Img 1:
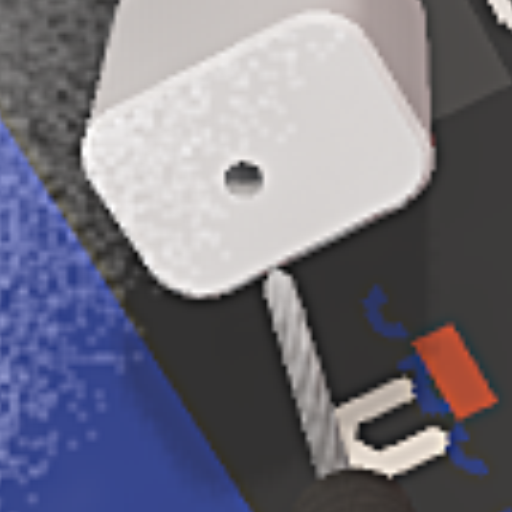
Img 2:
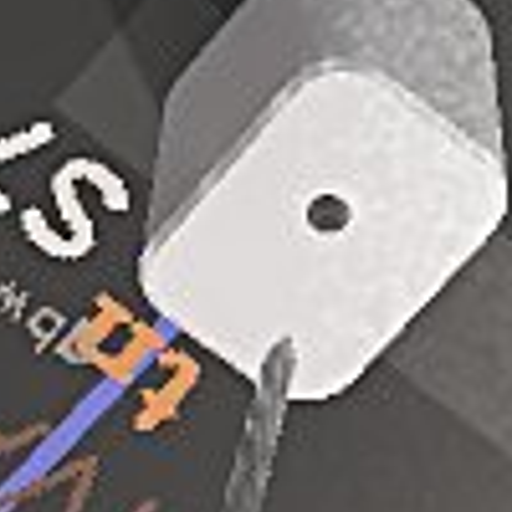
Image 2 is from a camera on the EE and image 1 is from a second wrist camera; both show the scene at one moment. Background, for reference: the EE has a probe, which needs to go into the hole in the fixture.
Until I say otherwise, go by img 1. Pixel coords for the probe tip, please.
(273, 269)
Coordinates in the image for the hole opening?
(243, 179)
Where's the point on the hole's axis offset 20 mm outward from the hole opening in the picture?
(232, 286)
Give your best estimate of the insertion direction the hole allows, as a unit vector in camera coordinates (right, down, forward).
[-0.08, -0.35, 0.93]
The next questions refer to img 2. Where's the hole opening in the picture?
(328, 214)
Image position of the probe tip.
(287, 334)
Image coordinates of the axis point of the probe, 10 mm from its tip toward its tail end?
(266, 413)
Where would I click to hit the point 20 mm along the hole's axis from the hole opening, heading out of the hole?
(326, 334)
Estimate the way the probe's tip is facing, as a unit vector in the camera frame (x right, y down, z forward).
[0.19, -0.51, 0.84]
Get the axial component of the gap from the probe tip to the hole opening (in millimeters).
17.4
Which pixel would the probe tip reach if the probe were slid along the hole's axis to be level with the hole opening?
(292, 230)
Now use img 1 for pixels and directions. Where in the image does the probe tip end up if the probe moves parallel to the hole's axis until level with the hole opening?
(280, 177)
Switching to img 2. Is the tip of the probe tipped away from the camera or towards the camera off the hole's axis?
Towards
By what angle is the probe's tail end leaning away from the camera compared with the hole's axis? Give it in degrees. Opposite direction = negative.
6
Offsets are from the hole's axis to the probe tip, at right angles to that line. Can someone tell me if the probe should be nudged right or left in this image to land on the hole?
It should be nudged right.
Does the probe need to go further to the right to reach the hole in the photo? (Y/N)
Y
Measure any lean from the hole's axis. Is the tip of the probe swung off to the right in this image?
Yes.
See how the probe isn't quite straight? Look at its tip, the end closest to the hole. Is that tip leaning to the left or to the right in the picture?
Right
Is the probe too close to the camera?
No.
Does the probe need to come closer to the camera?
Yes.
